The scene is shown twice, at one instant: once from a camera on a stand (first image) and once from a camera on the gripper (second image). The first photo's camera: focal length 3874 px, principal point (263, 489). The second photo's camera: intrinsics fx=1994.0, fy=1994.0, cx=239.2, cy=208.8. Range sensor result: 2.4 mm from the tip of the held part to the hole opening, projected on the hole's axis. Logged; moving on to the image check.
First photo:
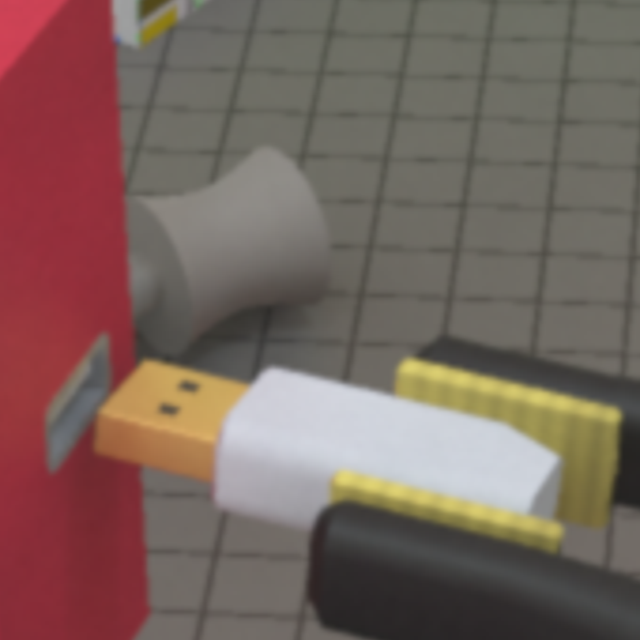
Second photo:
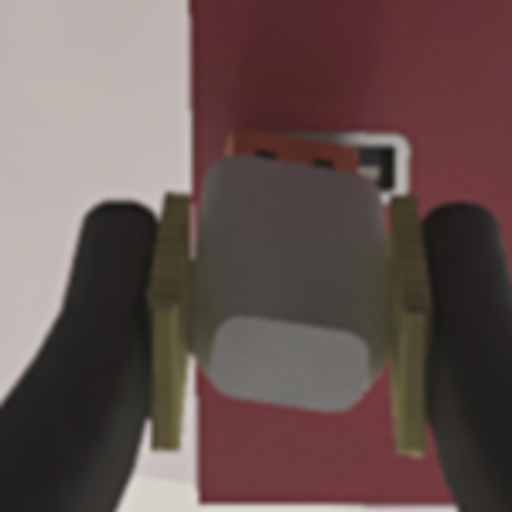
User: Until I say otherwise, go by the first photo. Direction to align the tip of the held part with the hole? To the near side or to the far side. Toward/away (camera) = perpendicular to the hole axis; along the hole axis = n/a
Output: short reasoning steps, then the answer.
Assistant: The first photo: leading end at (119, 405), hole at (78, 402)
The second photo: leading end at (290, 157), hole at (329, 168)
Let g be the gap along the axis, d the offset away from the first photo's camera, and s the offset downward in the first photo
s ≈ -0.4 mm
In the first photo it looks 3.7 mm out along the axis: 0.94 g + 0.35 d = 3.7
In the second photo it looks -3.6 mm across the axis (right is positive): -0.77 d + 0.64 s = -3.6
Solving: g = 2.3 mm, d = 4.3 mm
Final answer: Near side
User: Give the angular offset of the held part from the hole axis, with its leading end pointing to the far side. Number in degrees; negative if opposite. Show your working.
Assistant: If it were straight, the held part would be seen about 70° from end-on
It's seen about 73° from end-on
Its rear end leans 73 - 70 = 3° to the far side, so its leading end points to the near side
Final answer: -3
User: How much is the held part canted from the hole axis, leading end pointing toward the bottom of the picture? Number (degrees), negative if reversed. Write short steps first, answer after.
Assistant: Leading end at (119, 405)
30 mm back along its center line: (428, 482)
If it were straight, that would be at (428, 463)
The difference has a component of 18.7 px toward the bottom of the picture
At about 11.13 px/mm, that's 18.7 / 11.13 = 1.7 mm
Its rear end leans asin(1.7 / 30) = 3° that way, so its leading end points toward the top of the picture
Final answer: -3
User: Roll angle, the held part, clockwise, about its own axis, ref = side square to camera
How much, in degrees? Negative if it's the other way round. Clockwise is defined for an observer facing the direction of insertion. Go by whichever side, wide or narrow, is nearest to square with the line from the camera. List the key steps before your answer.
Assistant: Across its leading end, its midline runs from (117, 427) to (120, 383)
Square to the camera, that would run from (113, 429) to (124, 381)
So it's rolled about 28° counterclockwise
Final answer: -28
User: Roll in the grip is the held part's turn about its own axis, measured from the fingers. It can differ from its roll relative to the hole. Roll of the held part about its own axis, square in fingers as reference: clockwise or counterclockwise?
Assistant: Clockwise
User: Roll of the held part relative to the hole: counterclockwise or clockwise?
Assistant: Clockwise
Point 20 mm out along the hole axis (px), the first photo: (284, 440)
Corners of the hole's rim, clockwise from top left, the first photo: (102, 342), (106, 388), (52, 462), (49, 416)
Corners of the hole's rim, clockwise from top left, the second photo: (263, 144), (396, 145), (394, 192), (263, 191)
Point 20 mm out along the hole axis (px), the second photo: (334, 273)
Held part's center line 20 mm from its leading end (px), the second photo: (289, 248)
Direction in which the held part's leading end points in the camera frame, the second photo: [0.03, -0.41, 0.91]
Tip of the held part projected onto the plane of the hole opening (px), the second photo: (290, 146)
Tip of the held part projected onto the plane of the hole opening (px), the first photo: (95, 401)
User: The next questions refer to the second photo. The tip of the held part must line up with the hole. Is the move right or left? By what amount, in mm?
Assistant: 3.7 mm right
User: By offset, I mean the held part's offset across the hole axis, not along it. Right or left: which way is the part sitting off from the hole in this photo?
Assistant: left
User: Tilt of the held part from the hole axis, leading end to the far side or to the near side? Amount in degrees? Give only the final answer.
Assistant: 4° to the far side
